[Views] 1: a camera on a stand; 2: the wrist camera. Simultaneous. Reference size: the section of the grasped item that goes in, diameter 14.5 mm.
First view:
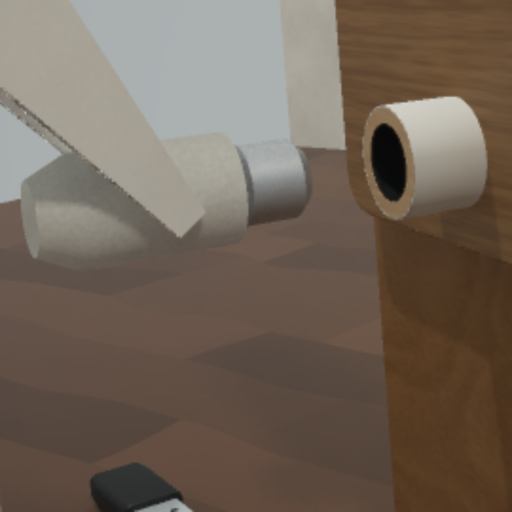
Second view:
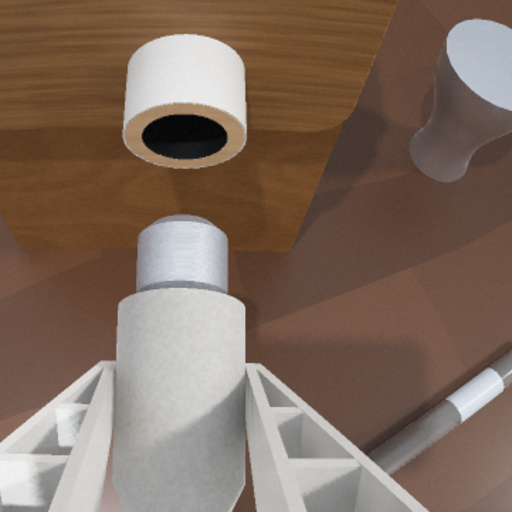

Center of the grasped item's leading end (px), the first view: [300, 176]
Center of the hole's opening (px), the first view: [388, 162]
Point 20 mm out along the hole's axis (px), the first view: [289, 178]
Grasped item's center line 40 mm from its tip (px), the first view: [78, 211]
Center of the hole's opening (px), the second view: [184, 137]
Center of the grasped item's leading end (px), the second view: [183, 228]
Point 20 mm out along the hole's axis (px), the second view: [182, 240]
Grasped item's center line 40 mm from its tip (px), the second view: [178, 476]
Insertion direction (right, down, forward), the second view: [0.01, -0.98, 0.19]
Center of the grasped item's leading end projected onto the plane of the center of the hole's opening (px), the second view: [184, 137]
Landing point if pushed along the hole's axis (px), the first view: [388, 162]
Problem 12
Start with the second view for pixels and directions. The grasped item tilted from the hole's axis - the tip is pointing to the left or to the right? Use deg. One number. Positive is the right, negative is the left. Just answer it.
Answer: 0
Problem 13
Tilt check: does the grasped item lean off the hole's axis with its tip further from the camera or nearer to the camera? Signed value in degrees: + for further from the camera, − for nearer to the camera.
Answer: 0
